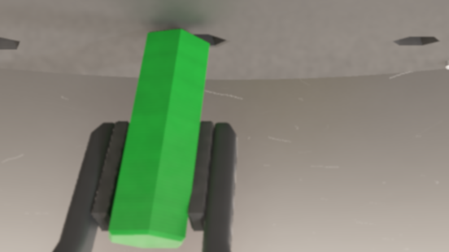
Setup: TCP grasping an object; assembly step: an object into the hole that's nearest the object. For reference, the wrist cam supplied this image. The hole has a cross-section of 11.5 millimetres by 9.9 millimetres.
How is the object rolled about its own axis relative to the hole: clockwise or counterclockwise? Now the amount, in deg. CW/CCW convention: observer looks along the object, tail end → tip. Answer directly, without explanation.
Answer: counterclockwise, 15°
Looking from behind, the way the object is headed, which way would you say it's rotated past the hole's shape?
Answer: Counterclockwise.
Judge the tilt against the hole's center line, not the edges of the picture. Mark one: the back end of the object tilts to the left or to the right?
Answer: left
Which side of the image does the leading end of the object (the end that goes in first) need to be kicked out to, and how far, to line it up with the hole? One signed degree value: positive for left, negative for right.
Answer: 6°
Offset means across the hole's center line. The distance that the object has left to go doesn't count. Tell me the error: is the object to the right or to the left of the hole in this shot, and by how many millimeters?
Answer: To the left, 2.6 millimeters
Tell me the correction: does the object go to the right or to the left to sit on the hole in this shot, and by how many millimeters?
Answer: To the right, 2.6 millimeters
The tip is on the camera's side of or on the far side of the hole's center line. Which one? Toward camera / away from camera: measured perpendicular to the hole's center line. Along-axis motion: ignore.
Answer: camera's side
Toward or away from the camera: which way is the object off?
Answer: Toward the camera
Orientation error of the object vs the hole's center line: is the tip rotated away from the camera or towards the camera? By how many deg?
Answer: away, 19°
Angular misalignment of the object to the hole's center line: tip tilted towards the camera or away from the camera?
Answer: away
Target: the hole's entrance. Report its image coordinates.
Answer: (194, 41)
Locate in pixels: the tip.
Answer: (177, 44)
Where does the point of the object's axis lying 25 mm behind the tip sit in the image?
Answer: (151, 206)
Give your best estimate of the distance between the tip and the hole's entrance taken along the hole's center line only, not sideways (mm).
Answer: 2.0 mm
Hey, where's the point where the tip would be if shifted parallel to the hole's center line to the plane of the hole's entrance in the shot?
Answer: (178, 32)
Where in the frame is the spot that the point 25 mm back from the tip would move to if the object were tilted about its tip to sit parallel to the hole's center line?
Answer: (171, 211)
